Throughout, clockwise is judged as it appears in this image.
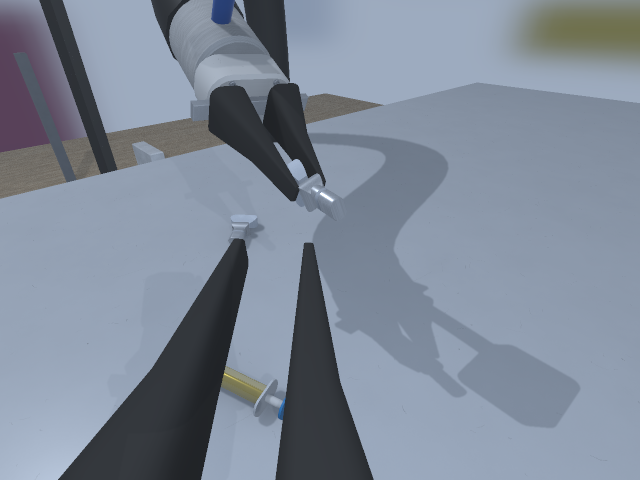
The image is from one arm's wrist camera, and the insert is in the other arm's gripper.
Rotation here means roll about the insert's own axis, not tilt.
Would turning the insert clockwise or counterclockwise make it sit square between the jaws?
Clockwise

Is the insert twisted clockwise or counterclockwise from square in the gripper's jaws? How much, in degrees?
23° counterclockwise
